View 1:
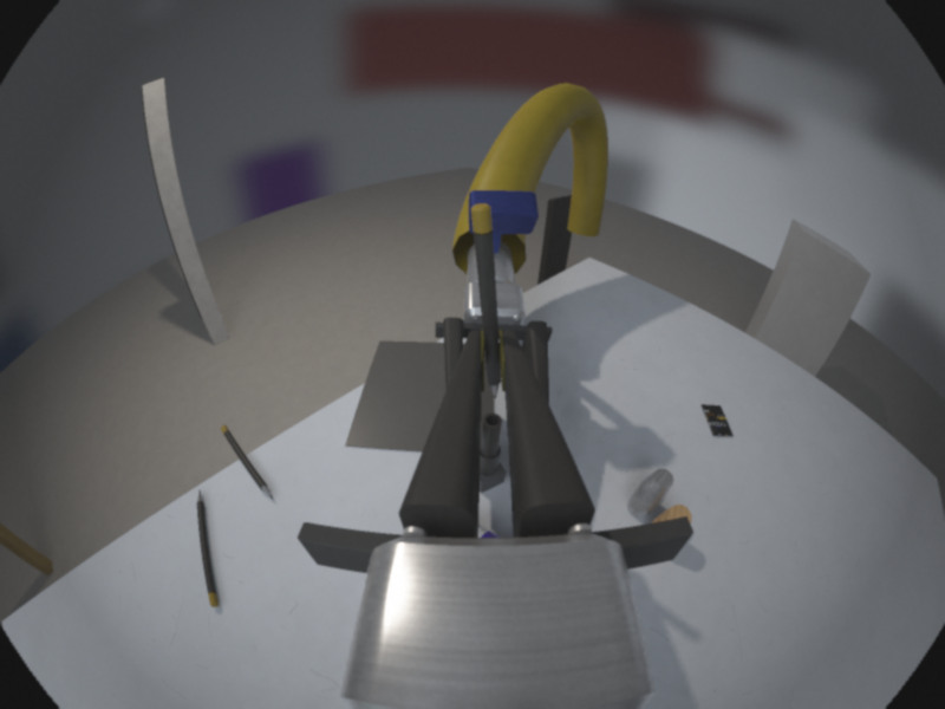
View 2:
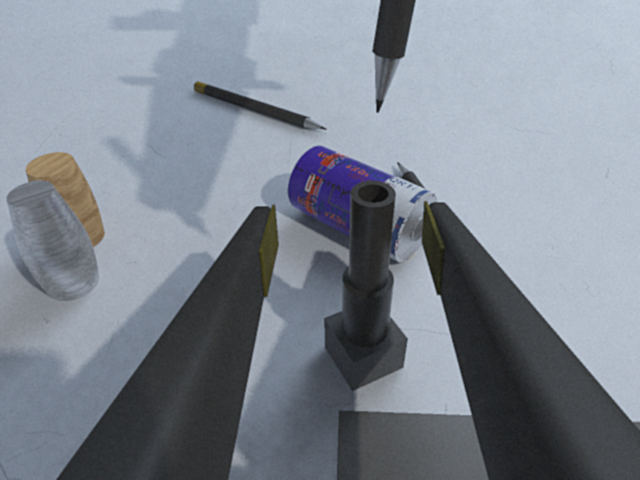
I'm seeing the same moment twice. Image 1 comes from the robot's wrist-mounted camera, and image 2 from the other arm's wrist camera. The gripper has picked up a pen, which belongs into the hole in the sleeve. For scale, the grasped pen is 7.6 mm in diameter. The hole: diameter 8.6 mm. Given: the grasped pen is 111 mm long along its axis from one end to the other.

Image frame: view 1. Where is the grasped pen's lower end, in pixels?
(495, 398)
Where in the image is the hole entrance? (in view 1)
(492, 420)
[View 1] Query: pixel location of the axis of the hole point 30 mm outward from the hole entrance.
(496, 387)
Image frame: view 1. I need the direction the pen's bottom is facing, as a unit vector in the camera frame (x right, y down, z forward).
[0.09, 0.74, 0.67]
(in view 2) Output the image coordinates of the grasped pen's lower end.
(377, 112)
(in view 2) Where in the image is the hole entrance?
(373, 193)
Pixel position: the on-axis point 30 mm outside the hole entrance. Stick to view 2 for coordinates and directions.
(379, 90)
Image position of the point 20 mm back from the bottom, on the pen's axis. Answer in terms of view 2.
(392, 29)
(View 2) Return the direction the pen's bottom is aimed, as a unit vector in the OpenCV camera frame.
[-0.10, 0.76, 0.64]
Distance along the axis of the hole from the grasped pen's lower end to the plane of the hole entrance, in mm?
23 mm
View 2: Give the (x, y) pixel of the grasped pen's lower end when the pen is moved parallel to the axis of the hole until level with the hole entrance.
(373, 188)
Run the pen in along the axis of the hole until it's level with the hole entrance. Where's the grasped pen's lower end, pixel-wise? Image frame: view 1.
(492, 423)
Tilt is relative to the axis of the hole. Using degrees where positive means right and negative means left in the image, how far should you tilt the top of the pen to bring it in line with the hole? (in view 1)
6°
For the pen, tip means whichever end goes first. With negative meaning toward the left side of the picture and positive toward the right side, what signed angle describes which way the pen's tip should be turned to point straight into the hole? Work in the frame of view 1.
-6°
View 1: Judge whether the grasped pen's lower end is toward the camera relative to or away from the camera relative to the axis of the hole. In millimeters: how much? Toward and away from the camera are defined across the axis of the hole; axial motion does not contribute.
Toward, 2 mm
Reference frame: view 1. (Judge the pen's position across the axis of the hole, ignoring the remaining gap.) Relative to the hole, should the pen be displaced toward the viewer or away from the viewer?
Away from the viewer
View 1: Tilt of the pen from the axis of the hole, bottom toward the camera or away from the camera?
Away
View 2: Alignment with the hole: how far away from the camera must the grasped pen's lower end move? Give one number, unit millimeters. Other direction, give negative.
-2
